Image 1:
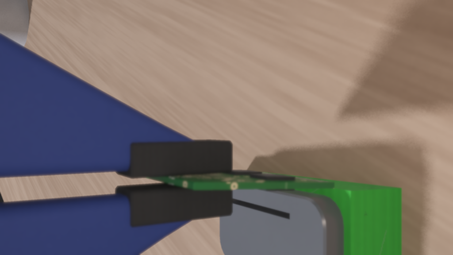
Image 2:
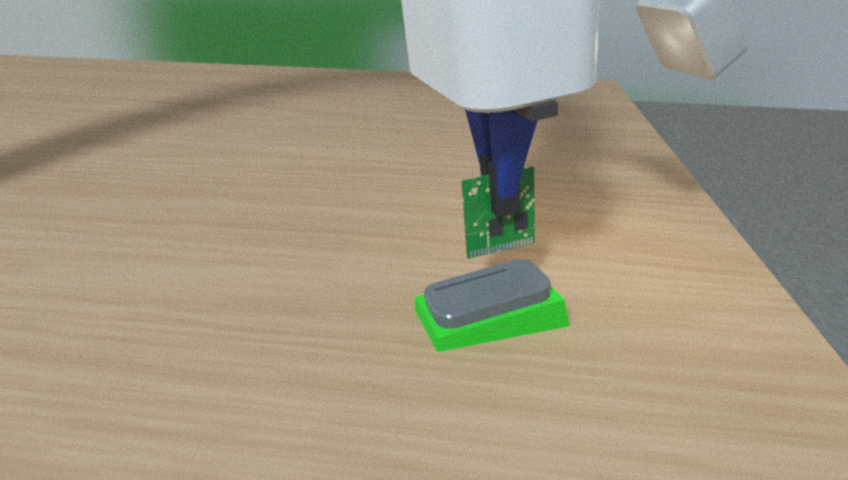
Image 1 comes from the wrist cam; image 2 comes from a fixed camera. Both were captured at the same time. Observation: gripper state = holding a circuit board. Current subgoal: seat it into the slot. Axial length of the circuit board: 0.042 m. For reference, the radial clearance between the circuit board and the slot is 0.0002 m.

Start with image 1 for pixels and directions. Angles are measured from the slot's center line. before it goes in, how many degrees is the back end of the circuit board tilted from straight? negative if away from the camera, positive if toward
+3°
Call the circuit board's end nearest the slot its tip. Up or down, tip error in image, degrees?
Down 3°
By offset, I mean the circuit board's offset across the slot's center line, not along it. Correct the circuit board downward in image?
Yes
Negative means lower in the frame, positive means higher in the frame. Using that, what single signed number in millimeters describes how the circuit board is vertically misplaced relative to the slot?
+8.0 mm
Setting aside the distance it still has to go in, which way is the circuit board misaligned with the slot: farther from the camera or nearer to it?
Nearer
